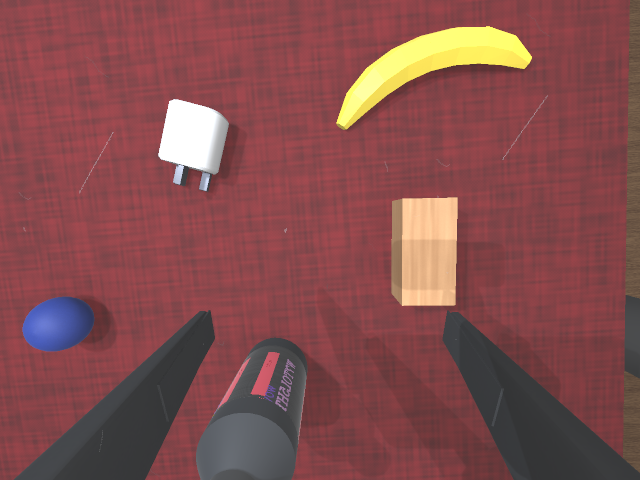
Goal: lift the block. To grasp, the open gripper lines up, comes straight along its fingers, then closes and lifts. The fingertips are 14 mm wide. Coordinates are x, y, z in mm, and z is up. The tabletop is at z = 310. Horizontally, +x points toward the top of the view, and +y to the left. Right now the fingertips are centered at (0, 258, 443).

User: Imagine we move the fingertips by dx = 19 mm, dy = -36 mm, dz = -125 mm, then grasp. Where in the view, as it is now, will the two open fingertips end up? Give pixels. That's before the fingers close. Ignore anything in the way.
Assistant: (316, 244) and (426, 244)

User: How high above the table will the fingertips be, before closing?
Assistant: 8 mm

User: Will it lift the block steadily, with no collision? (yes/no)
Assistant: no

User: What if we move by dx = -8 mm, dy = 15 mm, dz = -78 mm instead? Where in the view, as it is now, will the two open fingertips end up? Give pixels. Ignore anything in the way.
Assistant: (238, 291) and (372, 291)

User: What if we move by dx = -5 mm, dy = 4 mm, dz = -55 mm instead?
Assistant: (244, 296) and (398, 296)

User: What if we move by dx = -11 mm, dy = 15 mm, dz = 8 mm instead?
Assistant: (164, 360) and (409, 362)

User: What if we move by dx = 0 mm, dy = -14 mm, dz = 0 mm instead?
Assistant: (248, 324) and (481, 325)

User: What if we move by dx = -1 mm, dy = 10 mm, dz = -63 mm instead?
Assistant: (238, 287) and (384, 287)

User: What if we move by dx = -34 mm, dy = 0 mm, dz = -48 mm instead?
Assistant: (248, 350) and (407, 351)

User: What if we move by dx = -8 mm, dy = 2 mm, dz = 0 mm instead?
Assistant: (207, 343) and (437, 345)

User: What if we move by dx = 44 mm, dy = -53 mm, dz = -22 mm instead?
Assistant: (344, 213) and (547, 211)
